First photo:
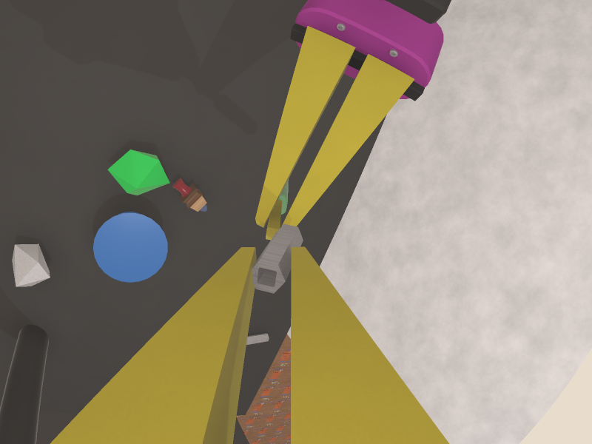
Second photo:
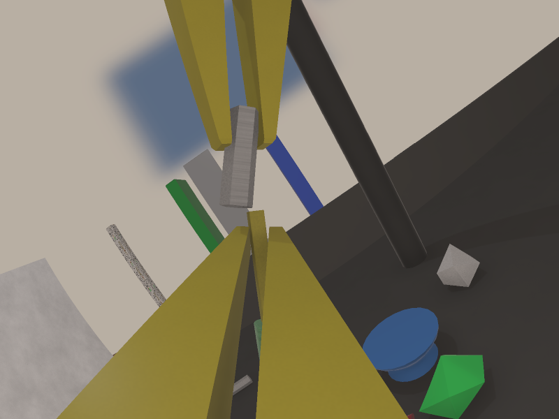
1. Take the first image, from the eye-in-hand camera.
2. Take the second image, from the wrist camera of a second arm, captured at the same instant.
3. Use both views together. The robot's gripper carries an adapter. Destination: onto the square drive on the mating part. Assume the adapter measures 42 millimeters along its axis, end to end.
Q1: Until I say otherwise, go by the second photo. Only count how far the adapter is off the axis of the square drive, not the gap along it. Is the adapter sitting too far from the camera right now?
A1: No
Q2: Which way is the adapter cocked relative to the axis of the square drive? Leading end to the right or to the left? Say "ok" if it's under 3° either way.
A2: left
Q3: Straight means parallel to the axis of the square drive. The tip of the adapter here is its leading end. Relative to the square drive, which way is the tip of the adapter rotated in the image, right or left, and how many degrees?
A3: Left, 11 degrees
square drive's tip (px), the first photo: (272, 234)
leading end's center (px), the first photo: (289, 236)
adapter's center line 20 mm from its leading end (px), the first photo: (280, 253)
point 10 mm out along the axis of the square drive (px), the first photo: (271, 242)
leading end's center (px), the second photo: (236, 206)
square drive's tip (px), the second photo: (255, 211)
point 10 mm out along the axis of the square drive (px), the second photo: (252, 187)
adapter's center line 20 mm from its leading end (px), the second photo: (239, 159)
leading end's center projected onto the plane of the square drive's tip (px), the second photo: (236, 213)
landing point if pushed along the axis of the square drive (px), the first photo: (289, 234)
